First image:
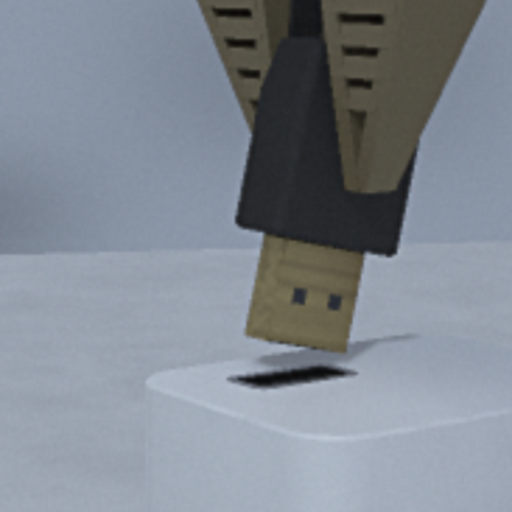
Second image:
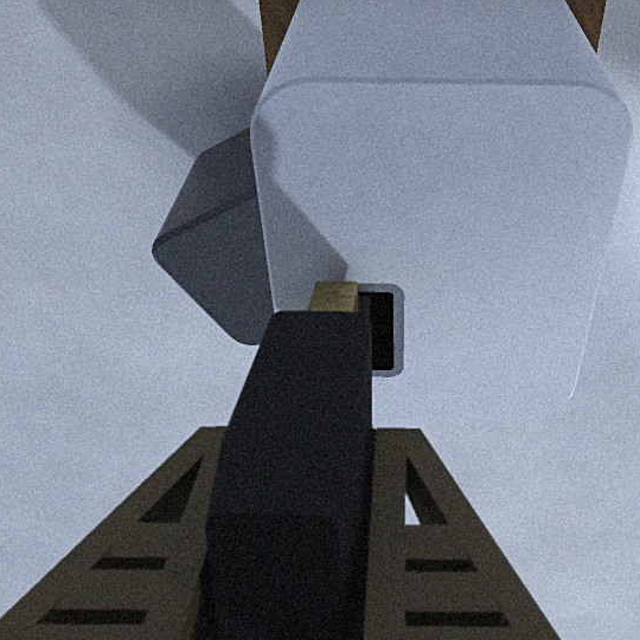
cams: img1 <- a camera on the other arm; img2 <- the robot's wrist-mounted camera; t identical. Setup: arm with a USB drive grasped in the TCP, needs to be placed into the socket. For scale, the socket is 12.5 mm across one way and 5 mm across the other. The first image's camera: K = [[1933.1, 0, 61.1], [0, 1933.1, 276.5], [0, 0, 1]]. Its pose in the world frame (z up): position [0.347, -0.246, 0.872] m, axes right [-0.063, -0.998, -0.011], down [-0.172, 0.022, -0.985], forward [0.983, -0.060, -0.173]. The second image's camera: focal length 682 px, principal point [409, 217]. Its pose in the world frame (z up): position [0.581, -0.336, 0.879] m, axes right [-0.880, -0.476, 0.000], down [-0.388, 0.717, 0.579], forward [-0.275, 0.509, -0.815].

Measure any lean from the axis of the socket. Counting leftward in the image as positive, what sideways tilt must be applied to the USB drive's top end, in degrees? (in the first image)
10°
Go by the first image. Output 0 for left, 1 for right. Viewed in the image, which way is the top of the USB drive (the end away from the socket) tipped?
1
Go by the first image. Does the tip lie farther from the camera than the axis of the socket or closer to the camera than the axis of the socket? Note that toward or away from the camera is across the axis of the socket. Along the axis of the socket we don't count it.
Farther
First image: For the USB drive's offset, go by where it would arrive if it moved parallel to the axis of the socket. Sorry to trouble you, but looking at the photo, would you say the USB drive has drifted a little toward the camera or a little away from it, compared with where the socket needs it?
away
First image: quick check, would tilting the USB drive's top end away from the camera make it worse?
yes
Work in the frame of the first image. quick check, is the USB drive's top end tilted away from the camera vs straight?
yes
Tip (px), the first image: [295, 345]
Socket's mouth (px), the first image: [292, 376]
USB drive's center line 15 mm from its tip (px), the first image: [320, 217]
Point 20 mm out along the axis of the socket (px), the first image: [294, 201]
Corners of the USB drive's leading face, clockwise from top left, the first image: [242, 335], [322, 348], [347, 354], [266, 341]
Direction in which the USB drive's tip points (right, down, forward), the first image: [-0.19, 0.98, 0.03]
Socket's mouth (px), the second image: [371, 332]
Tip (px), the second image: [338, 329]
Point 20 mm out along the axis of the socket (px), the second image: [361, 490]
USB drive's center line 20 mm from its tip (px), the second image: [311, 456]
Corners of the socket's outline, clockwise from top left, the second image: [347, 291], [393, 291], [393, 370], [351, 369]
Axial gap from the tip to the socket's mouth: 2.6 mm
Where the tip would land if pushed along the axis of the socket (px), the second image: [340, 312]
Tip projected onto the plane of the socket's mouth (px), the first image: [294, 367]
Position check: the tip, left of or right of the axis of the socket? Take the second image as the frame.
Left
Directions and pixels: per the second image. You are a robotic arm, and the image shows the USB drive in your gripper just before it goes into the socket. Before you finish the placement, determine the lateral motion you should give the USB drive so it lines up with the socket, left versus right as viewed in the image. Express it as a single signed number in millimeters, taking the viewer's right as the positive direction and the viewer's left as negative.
+3.8 mm
